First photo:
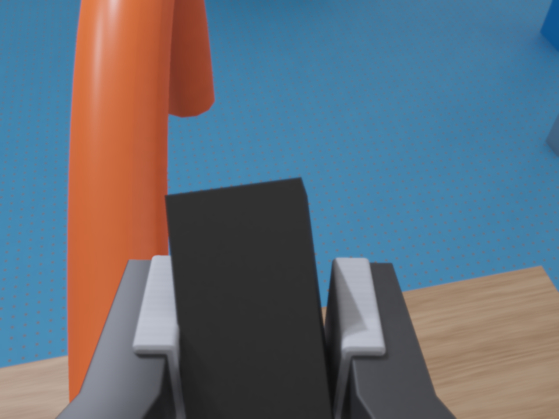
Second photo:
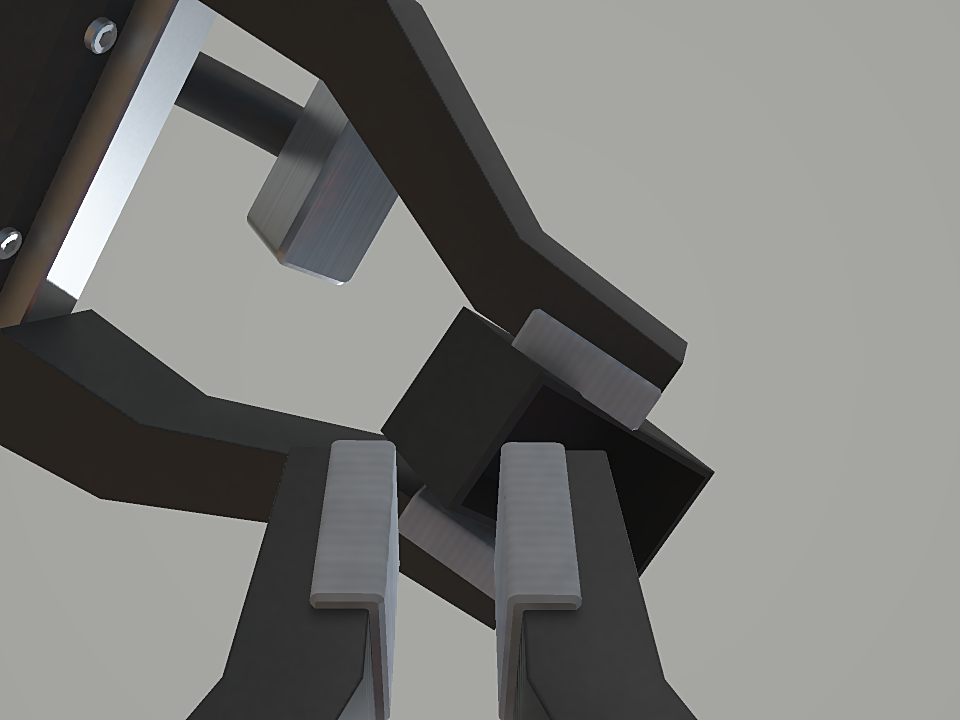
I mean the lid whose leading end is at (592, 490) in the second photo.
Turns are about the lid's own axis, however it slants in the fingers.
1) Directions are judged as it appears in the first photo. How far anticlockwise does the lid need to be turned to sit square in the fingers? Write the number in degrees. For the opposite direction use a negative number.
-7
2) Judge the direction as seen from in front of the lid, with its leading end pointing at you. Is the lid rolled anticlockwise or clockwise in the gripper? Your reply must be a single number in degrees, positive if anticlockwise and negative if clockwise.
-7
